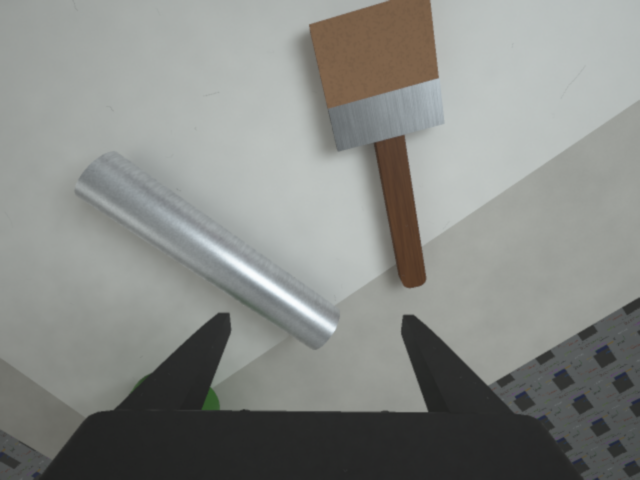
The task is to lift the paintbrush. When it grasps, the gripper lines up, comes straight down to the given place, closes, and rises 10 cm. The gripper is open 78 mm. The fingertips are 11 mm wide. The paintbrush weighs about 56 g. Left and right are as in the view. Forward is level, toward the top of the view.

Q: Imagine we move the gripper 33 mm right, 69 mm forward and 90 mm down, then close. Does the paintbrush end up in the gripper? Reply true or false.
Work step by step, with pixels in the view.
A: Open fingertips: (307, 148) and (427, 150)
Their height above the table: 8 mm
Way in: clear.
The fingers overlap it by 5 mm from their tips.
Width at the pads: 46 mm
Once gripped, the pads press on it about 15° from head-on.
Weight: about 56 g
Center of mass: (386, 128), 15 mm horizontally from the middle of where it's gripped
The pads can hold that.
Answer: true

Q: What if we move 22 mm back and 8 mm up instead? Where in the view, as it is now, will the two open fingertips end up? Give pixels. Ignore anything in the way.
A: (230, 373) and (401, 374)

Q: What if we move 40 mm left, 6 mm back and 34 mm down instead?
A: (177, 295) and (315, 296)

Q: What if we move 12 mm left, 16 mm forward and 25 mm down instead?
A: (216, 265) and (369, 267)

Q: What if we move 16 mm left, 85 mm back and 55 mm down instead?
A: (239, 377) and (349, 378)
